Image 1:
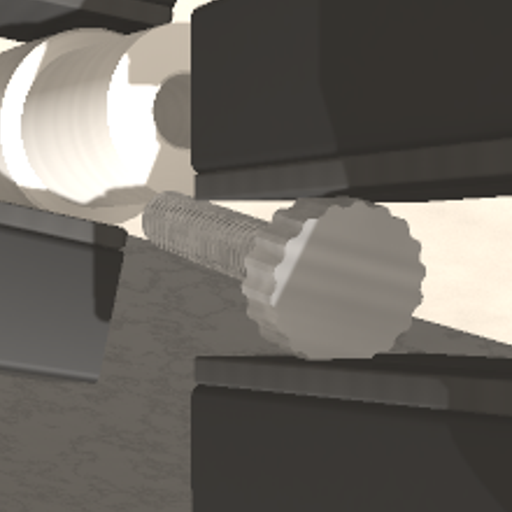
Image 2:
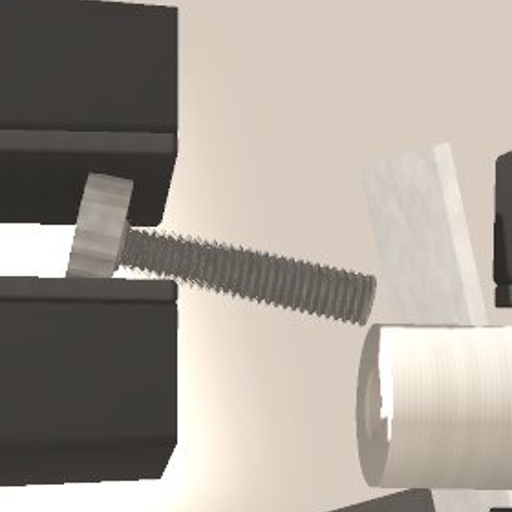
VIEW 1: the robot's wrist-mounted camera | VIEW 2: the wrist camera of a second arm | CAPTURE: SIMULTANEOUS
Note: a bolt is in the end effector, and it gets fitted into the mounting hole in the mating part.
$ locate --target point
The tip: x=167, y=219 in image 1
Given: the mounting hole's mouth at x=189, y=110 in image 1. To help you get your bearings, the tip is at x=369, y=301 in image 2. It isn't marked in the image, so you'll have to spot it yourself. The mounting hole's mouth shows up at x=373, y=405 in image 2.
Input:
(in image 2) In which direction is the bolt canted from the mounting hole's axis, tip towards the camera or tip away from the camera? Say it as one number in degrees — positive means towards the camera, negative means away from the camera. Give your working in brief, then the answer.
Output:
If it were straight, the bolt would be seen about 78° from end-on
It's seen about 81° from end-on
Its rear end leans 81 - 78 = 3° away from the camera, so its tip points towards the camera
Answer: 3

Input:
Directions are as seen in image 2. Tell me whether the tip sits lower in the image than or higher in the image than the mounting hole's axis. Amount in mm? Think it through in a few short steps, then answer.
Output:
Tip at x=369, y=301, mounting hole at x=373, y=405
Gap along the axis ≈ 0.5 mm
Pushed straight in, it lands at x=376, y=301
Its miss has a component of 103.9 px up in the image
Scale that way ≈ 13.64 px/mm
Offset = 103.9 / 13.64 = 7.6 mm
Answer: Higher, 7.6 mm
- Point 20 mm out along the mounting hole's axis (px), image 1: x=363, y=79
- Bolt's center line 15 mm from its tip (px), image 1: x=283, y=261
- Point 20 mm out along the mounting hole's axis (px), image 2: x=101, y=400
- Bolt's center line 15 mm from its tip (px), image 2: x=169, y=256
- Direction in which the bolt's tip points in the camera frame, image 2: [0.98, 0.22, -0.02]
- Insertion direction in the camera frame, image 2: [1.00, 0.02, 0.01]
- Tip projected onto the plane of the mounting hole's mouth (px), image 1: x=163, y=219

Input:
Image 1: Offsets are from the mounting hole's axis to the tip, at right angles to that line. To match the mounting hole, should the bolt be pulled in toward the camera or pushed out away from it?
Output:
Pushed out

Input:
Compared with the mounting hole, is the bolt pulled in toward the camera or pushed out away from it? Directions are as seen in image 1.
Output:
Pulled in

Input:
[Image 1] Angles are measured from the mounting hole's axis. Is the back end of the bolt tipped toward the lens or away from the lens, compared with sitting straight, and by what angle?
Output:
Toward the lens, 2°

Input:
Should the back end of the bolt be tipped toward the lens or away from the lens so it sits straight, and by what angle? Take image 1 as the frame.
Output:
Away from the lens, 2°
